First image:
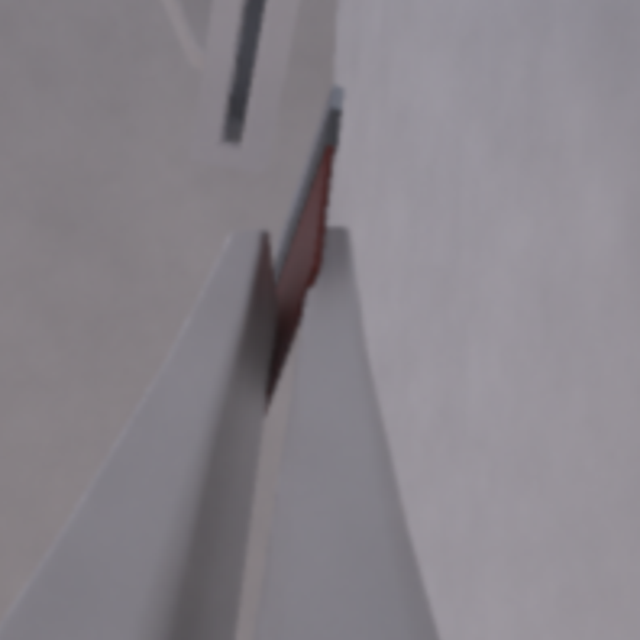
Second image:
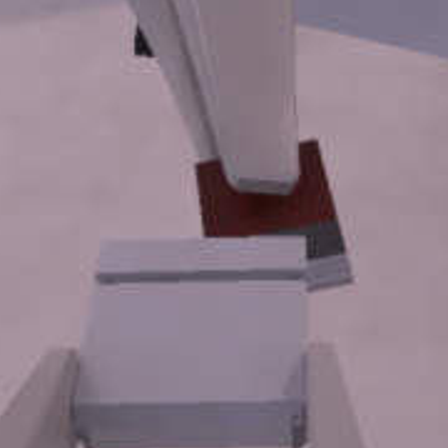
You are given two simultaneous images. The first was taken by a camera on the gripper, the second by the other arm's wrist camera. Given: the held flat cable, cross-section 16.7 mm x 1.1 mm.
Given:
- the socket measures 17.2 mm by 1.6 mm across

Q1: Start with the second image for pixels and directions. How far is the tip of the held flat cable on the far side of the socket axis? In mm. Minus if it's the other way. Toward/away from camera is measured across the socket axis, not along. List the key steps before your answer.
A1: The second image: tip at (283, 294), socket at (205, 260)
The first image: tip at (310, 167), socket at (245, 65)
Let g be the gap along the axis, d the offset away from the second image's camera, and s the offset to the right in the second image
s ≈ 9.0 mm
In the second image it looks -3.1 mm out along the axis: 0.7 g - 0.72 d + 0.04 s = -3.1
In the first image it looks 7.2 mm across the axis (right is positive): 0.99 d + 0.12 s = 7.2
Solving: g = 1.4 mm, d = 6.2 mm
Answer: 6.2

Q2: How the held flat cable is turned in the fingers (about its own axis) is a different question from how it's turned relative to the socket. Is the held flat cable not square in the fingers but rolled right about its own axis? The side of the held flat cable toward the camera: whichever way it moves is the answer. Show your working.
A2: Across its tip, its midline runs from (213, 308) to (353, 280)
Square in the fingers, that would run from (213, 290) to (351, 298)
So it's rolled about 22° left
Answer: No

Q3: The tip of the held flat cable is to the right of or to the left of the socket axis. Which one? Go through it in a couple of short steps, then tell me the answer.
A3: Tip at (283, 294), socket at (205, 260)
Gap along the axis ≈ 1.4 mm
Pushed straight in, it lands at (283, 303)
Its miss has a component of 79.5 px right
Scale that way ≈ 8.85 px/mm
Offset = 79.5 / 8.85 = 9.0 mm
Answer: Right

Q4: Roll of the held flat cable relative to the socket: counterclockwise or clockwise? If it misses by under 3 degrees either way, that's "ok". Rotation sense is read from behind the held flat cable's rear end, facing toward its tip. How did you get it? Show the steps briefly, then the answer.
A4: Across its tip, its midline runs from (213, 308) to (353, 280)
Matched to the socket, that would run from (212, 303) to (353, 285)
So it's rolled about 6° clockwise
Answer: Clockwise

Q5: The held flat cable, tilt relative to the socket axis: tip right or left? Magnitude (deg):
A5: Right, 8 degrees
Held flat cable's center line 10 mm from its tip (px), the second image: (271, 235)
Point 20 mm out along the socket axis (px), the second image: (215, 148)
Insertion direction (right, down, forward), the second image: [-0.01, 0.73, -0.68]
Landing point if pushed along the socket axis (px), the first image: (311, 157)

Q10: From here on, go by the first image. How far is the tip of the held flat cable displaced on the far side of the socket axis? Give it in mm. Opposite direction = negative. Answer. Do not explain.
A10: 8.6

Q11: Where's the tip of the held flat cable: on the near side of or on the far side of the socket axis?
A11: Far side
